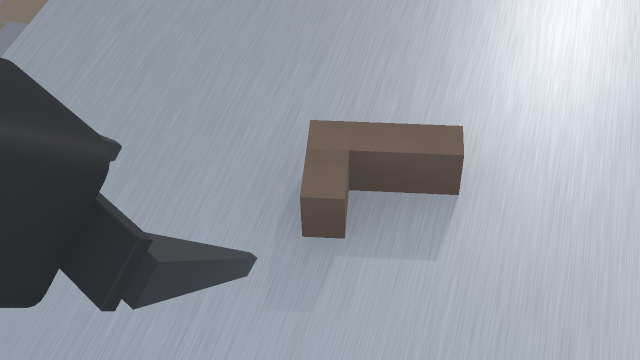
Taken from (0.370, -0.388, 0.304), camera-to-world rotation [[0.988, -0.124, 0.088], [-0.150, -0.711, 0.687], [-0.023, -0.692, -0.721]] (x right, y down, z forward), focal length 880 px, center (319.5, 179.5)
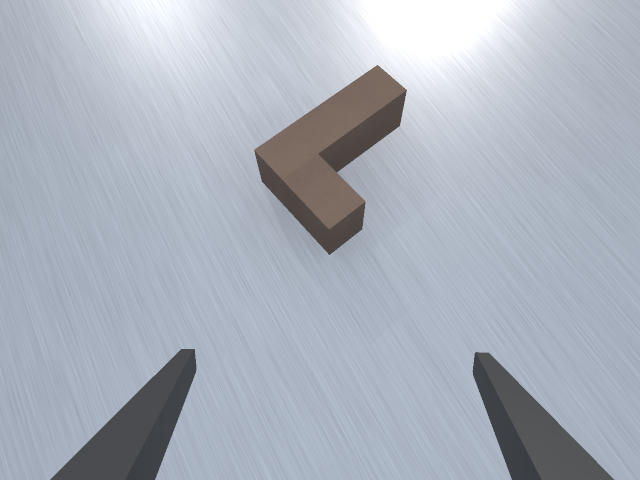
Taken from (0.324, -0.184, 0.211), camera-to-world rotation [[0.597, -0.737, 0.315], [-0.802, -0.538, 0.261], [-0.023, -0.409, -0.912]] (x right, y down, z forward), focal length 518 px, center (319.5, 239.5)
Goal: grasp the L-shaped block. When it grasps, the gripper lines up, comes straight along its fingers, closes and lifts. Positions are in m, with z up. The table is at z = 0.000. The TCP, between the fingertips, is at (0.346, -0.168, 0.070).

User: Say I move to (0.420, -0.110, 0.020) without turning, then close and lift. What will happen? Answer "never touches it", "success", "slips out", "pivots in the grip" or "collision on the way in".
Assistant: success

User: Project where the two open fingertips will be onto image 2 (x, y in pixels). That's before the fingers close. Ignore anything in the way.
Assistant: (238, 164) and (411, 164)

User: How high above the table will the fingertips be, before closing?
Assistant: 0.020 m
